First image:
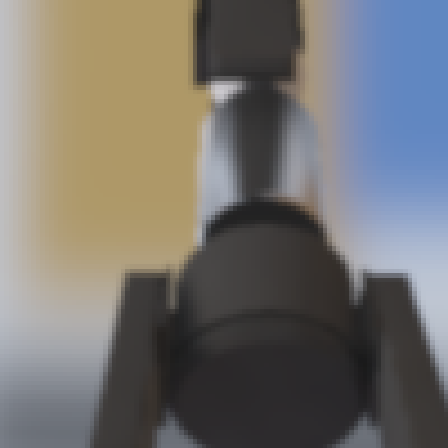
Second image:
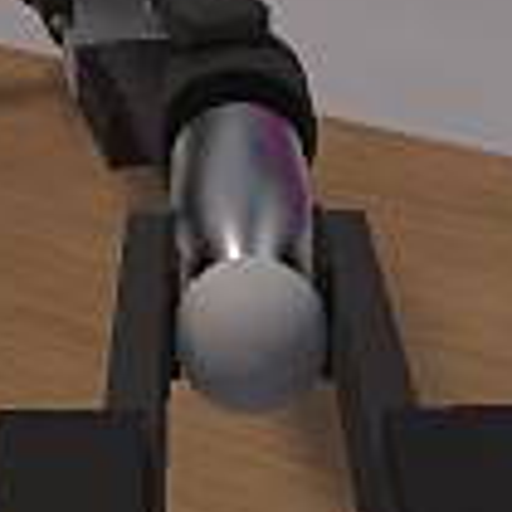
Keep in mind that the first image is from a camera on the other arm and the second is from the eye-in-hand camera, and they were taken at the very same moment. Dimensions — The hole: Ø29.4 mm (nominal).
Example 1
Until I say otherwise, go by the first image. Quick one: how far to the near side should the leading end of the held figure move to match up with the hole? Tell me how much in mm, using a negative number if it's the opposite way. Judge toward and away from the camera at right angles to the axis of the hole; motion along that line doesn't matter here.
-0.4
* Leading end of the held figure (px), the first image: (263, 246)
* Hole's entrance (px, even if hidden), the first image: (264, 291)
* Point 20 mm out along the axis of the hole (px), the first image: (262, 219)
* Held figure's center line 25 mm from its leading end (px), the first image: (260, 165)
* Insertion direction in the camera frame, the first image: [-0.01, 0.55, -0.84]
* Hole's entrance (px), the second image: (237, 138)
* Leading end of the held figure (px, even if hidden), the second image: (237, 162)
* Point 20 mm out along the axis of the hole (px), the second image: (241, 182)
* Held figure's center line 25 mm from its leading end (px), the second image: (242, 224)
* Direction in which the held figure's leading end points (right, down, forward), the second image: [0.03, -0.31, 0.95]
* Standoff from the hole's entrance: 11.6 mm
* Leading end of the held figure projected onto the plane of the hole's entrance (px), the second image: (235, 137)
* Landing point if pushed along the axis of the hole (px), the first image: (264, 290)
